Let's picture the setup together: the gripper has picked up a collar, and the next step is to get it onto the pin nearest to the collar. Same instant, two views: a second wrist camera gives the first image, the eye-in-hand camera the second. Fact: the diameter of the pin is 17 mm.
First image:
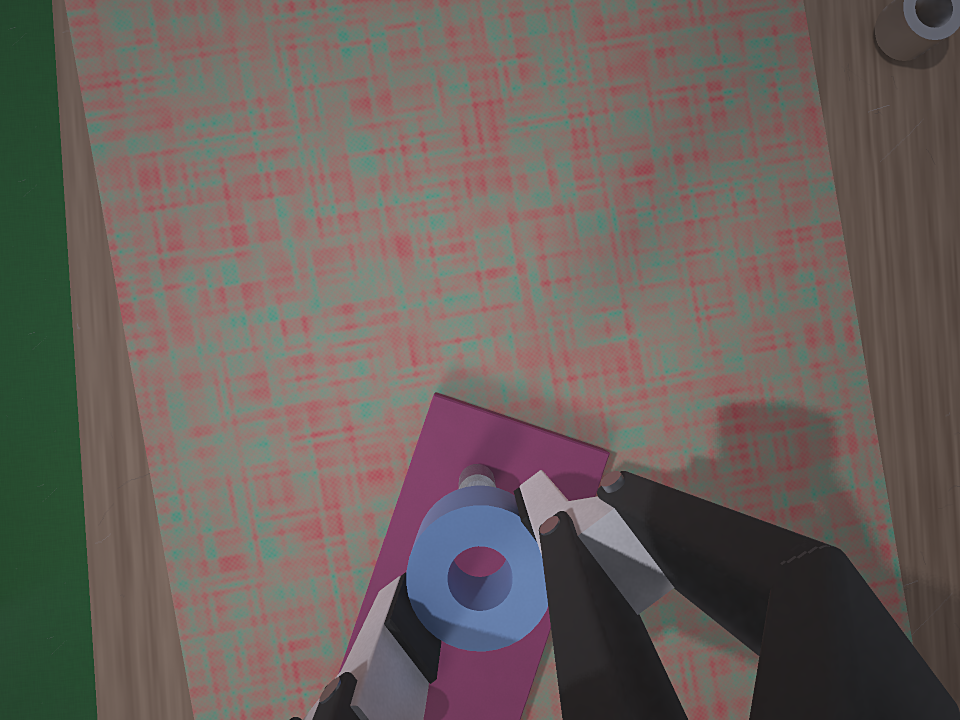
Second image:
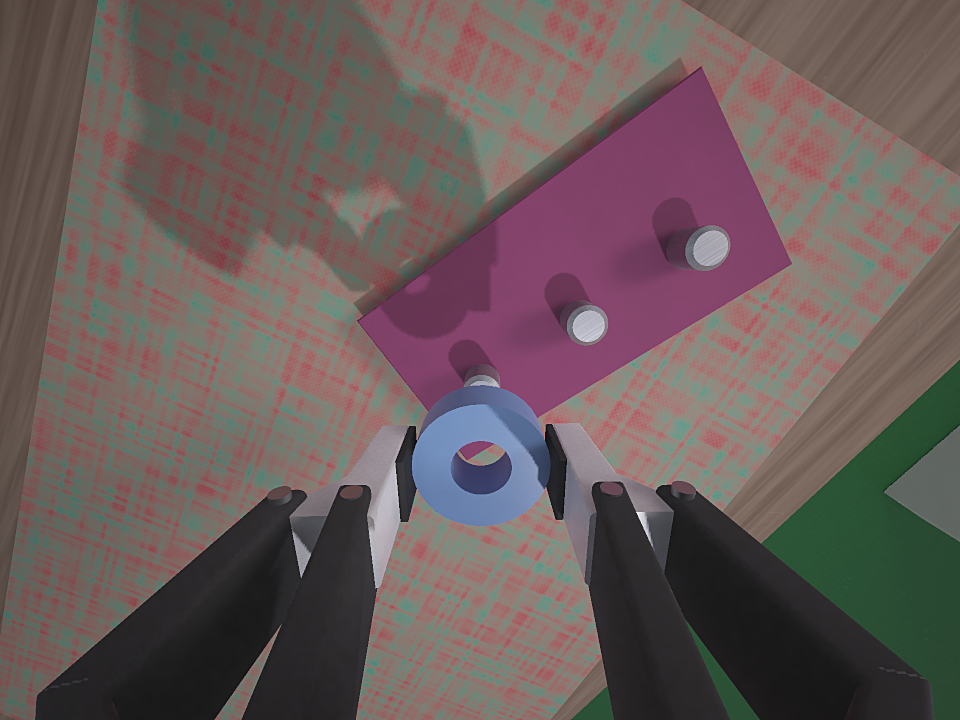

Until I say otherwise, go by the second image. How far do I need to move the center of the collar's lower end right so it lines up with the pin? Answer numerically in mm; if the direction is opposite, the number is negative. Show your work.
Leading end at (480, 441), pin at (481, 394)
Gap along the axis ≈ 42.4 mm
Pushed straight on, it lands at (483, 393)
Its miss has a component of 1.9 px right
Scale that way ≈ 2.29 px/mm
Offset = 1.9 / 2.29 = 0.8 mm
Answer: -0.8

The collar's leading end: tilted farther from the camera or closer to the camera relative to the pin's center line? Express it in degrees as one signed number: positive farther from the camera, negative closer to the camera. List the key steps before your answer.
If it were straight, the collar would be seen about 29° from end-on
It's seen about 29° from end-on
Its tail end leans 29 - 29 = 0°
Answer: 0
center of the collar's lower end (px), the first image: (479, 548)
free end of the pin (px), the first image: (477, 495)
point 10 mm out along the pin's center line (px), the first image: (478, 505)
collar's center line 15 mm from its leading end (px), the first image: (480, 577)
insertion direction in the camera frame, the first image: [-0.03, 0.00, 1.00]
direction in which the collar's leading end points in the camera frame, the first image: [0.00, -0.02, 1.00]
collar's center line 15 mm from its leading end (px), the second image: (481, 467)
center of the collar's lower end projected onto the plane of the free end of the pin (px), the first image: (476, 498)
